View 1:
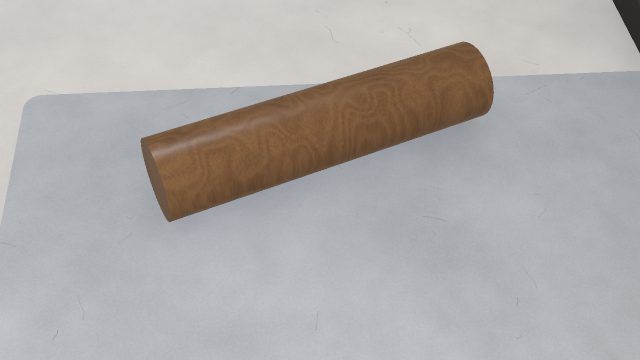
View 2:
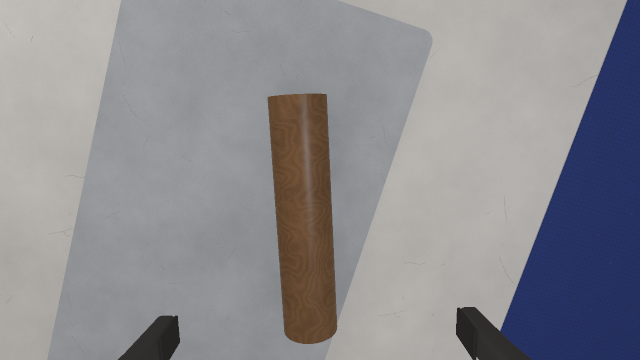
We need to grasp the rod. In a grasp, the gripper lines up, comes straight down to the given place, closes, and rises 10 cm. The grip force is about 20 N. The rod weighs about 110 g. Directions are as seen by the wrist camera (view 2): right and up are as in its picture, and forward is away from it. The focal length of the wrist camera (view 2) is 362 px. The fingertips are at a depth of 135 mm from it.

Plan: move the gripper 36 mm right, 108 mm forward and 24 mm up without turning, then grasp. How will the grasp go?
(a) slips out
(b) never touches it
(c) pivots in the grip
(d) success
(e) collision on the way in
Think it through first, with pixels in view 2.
Open fingertips: (295, 226) and (449, 222)
Their height above the table: 26 mm
Way in: a finger hits the rod at (294, 223).
Answer: e

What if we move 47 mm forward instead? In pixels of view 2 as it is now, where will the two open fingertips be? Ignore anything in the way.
(215, 290) and (421, 284)
